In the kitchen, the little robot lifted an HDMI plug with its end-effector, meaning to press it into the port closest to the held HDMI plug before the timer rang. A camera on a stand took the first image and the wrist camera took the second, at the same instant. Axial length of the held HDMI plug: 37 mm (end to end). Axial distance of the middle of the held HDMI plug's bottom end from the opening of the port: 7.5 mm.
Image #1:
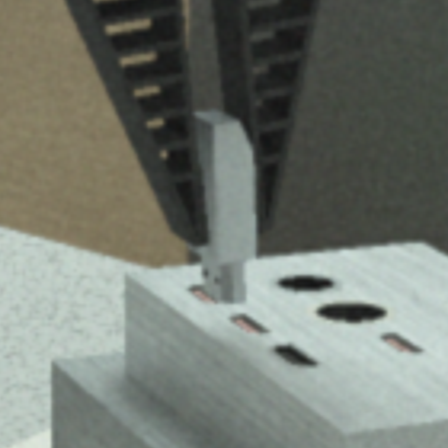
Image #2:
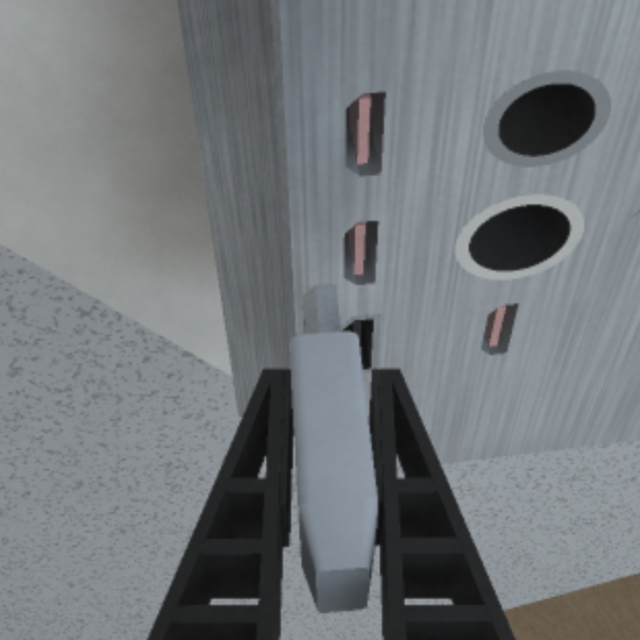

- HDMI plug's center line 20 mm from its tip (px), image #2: (330, 448)
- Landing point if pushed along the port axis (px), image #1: (221, 331)
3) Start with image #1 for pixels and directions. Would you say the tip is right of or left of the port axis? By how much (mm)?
5.2 mm left
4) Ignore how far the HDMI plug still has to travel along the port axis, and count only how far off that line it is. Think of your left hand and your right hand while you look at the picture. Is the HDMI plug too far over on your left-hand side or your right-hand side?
It's too far over on the left-hand side.
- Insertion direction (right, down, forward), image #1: [-0.05, 0.97, 0.24]
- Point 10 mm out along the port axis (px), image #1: (248, 277)
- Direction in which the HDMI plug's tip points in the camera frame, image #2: [-0.08, -0.70, 0.71]
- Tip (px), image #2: (319, 314)
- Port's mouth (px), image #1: (247, 324)
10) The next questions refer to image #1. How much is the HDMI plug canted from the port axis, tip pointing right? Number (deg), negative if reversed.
+3
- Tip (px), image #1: (222, 295)
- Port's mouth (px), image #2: (360, 254)
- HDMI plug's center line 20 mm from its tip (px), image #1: (219, 199)
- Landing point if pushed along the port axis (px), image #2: (313, 271)
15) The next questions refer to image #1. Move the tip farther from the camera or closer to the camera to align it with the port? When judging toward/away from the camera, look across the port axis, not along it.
Farther
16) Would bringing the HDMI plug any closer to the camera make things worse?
Yes
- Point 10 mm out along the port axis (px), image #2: (371, 312)
